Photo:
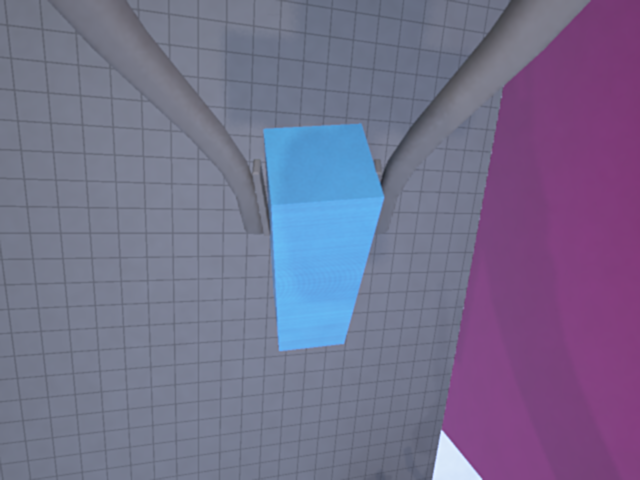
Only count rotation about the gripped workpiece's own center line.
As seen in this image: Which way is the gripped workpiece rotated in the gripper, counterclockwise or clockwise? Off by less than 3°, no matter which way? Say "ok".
counterclockwise
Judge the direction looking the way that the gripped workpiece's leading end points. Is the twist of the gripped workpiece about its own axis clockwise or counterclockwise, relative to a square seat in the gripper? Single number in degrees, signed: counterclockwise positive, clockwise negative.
+8
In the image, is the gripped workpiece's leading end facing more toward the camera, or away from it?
away
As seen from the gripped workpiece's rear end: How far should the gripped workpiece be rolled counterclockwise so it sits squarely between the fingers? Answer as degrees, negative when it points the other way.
-8
